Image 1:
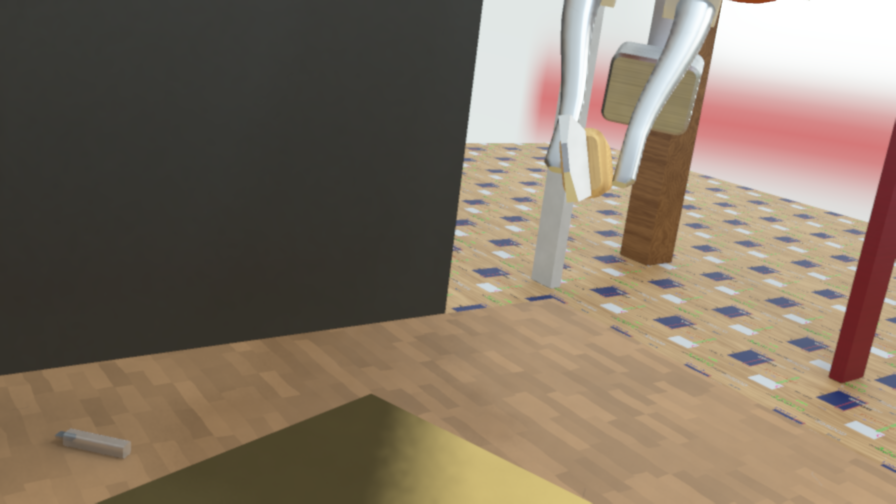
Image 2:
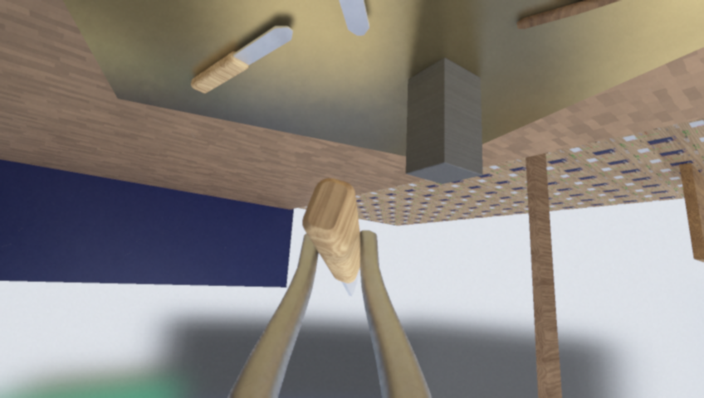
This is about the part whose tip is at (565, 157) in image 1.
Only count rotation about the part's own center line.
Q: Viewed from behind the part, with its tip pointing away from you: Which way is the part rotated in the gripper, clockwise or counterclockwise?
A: Clockwise
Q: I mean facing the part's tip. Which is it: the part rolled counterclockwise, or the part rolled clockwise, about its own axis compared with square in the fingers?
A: Counterclockwise
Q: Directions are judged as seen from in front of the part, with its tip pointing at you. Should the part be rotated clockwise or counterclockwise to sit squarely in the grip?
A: Clockwise
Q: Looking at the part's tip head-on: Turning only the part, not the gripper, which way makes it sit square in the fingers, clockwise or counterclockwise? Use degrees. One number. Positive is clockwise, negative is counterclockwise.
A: 19
